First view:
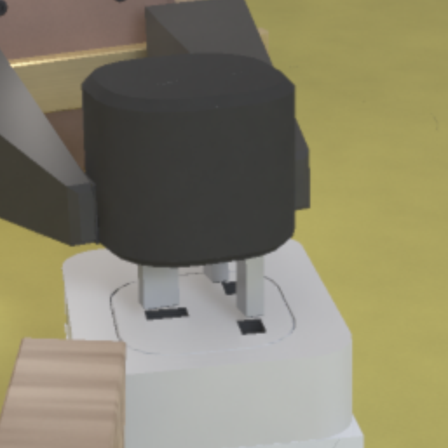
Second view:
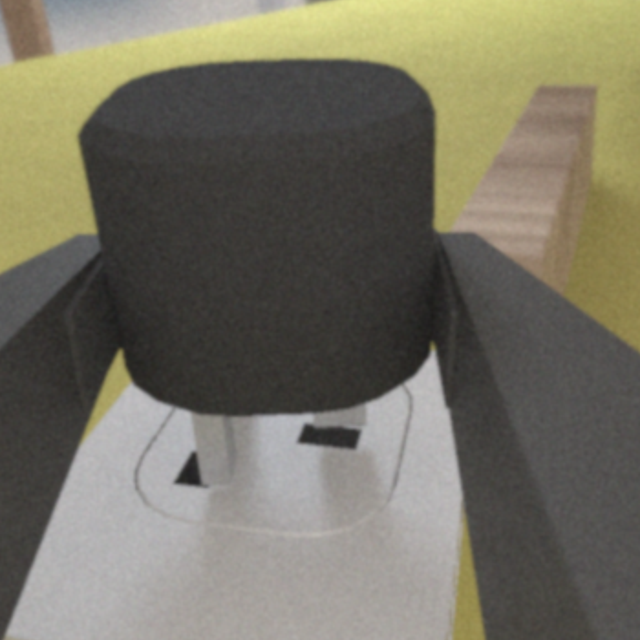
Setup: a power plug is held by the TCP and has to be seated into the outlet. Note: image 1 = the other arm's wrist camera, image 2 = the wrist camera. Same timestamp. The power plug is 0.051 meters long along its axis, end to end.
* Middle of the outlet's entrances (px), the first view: [200, 310]
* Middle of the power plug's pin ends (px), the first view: [191, 300]
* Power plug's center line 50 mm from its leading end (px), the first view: [187, 79]
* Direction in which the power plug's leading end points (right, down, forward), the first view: [0.03, 0.94, 0.33]
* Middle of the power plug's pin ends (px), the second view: [292, 422]
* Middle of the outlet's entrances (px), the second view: [282, 430]
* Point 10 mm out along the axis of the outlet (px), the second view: [279, 377]
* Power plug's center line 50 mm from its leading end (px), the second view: [262, 98]
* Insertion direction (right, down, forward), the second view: [-0.01, 0.89, 0.46]
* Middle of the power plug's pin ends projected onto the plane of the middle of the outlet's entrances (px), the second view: [292, 434]
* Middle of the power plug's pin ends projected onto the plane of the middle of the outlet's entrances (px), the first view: [192, 310]
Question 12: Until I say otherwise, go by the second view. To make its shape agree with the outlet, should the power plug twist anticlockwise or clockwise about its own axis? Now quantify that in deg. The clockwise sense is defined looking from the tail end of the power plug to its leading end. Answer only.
Clockwise, 11°
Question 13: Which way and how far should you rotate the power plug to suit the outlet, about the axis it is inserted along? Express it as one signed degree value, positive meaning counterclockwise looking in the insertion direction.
-11°
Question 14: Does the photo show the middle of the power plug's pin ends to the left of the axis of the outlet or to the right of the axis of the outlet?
Right
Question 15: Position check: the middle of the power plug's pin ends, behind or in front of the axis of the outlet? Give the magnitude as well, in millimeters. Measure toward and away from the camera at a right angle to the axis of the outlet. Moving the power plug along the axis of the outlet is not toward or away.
In front, 1.0 mm
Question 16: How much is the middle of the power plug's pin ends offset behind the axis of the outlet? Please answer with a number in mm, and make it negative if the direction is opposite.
-1.0
